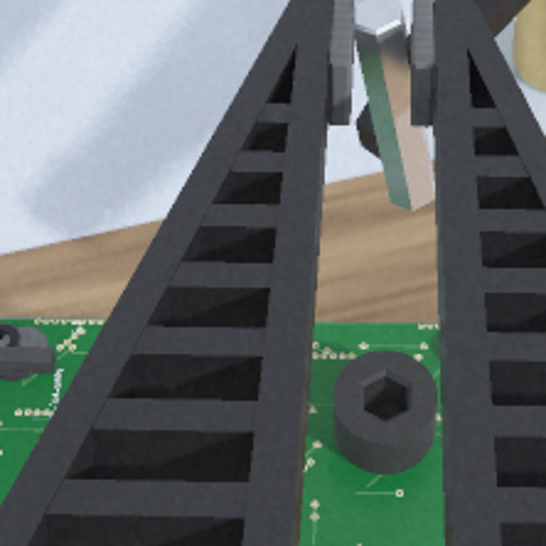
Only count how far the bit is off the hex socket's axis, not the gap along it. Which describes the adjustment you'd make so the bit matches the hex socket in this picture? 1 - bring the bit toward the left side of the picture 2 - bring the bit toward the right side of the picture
1
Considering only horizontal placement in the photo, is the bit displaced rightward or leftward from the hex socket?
It's displaced rightward.
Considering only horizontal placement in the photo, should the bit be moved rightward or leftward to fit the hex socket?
It should be moved leftward.
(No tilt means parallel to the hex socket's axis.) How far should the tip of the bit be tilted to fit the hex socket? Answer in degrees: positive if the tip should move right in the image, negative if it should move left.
-9°
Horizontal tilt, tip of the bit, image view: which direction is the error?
Right
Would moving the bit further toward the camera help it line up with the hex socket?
Yes
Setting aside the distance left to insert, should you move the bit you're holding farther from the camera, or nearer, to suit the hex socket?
Nearer
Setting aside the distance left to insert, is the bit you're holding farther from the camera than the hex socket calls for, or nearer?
Farther
